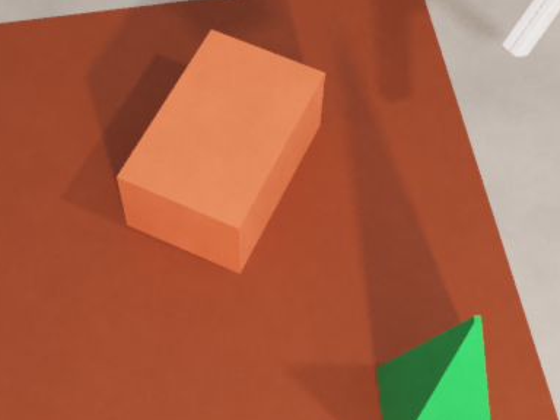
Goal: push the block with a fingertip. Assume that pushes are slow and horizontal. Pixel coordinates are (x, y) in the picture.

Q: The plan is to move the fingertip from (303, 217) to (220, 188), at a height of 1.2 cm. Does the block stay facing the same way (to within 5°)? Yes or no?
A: No
